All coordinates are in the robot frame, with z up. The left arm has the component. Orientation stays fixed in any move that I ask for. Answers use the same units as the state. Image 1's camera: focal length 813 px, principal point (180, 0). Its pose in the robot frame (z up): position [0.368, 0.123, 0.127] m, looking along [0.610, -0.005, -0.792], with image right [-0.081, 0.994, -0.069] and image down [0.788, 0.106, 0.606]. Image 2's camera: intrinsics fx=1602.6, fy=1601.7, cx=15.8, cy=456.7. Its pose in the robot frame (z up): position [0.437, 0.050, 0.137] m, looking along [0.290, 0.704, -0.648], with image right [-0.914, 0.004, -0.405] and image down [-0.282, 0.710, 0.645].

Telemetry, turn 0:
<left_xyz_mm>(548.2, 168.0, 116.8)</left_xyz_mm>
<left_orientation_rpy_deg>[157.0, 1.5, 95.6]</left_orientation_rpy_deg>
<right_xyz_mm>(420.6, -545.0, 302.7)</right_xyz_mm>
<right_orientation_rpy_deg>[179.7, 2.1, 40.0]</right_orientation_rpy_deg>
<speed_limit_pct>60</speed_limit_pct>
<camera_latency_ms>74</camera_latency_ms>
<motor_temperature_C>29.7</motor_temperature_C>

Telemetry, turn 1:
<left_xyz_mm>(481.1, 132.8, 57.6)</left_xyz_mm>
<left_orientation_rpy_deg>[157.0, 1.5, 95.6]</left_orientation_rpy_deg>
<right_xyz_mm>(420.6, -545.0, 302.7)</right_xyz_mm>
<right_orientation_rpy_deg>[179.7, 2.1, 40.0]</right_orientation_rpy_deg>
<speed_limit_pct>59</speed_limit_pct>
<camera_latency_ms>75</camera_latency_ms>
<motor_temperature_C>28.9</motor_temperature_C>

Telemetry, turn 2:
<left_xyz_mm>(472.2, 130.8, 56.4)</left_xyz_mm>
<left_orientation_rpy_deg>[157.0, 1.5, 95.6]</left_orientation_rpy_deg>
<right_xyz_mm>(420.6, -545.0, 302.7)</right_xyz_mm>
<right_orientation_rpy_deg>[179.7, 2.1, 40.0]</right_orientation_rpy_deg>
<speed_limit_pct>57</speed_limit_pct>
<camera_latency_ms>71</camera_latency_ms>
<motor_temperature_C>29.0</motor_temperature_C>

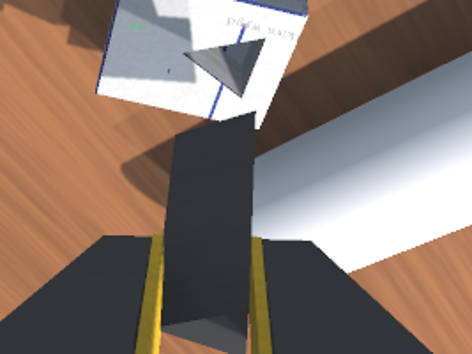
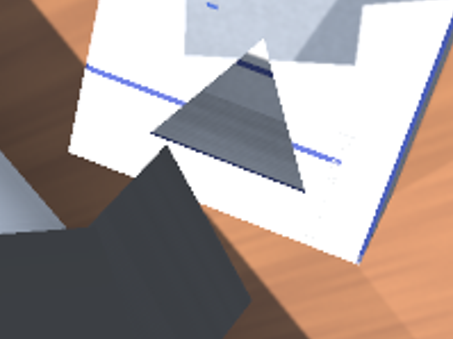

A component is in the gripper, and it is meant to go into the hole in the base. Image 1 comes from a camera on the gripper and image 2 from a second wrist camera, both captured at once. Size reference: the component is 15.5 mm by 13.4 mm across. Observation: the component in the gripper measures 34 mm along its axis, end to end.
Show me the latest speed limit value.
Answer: 57%
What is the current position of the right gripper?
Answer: (420.6, -545.0, 302.7)
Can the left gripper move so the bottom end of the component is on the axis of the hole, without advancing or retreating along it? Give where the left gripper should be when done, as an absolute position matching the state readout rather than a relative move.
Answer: (472.2, 130.7, 56.4)
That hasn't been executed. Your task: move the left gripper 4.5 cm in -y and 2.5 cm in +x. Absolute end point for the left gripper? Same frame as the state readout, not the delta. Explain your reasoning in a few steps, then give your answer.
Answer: Now at (472.2, 130.8, 56.4)
Move by (25.0, -45.0, 0.0)
x: 472.2 + 25.0 = 497.2
y: 130.8 - 45.0 = 85.8
z: 56.4 + 0.0 = 56.4
Answer: (497.2, 85.8, 56.4)
